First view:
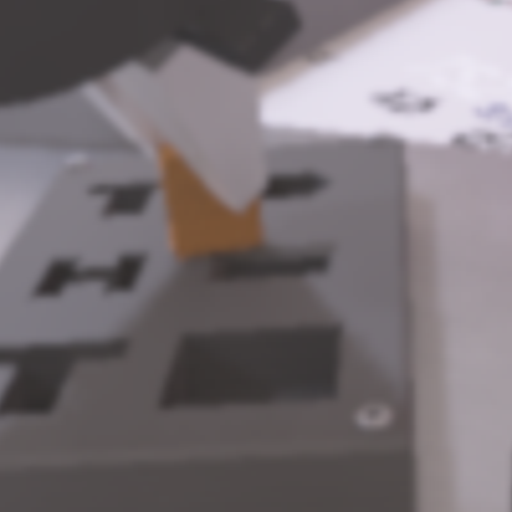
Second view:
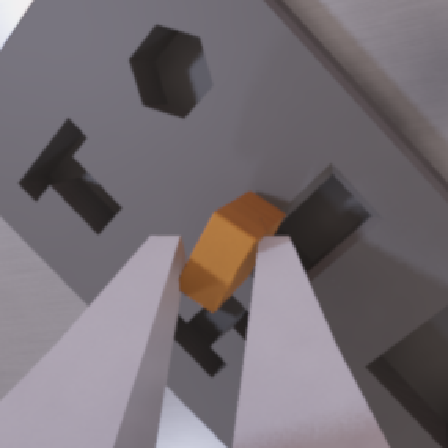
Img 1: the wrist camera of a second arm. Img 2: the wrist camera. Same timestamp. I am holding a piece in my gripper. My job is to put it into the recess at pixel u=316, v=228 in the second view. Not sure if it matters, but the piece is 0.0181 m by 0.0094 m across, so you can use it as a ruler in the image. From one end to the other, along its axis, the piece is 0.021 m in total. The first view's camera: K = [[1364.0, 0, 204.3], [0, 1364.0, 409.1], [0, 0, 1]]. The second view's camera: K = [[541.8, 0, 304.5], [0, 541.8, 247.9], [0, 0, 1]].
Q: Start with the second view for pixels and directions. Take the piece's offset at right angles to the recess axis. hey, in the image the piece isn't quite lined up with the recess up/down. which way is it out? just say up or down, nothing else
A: down
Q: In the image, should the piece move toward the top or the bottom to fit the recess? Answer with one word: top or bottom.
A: top
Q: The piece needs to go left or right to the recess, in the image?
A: Right
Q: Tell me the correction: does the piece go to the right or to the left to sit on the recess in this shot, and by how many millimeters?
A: To the right, 15.1 millimeters
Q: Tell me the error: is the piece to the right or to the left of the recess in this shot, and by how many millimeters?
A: To the left, 15.1 millimeters
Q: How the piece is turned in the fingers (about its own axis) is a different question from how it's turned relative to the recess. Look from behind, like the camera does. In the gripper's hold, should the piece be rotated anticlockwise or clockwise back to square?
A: It should be rotated anticlockwise by 31 degrees.
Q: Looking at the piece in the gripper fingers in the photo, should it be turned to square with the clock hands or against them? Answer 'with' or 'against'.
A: against
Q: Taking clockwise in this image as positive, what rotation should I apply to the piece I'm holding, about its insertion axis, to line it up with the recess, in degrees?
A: +14°
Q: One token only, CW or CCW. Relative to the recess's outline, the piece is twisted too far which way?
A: CCW
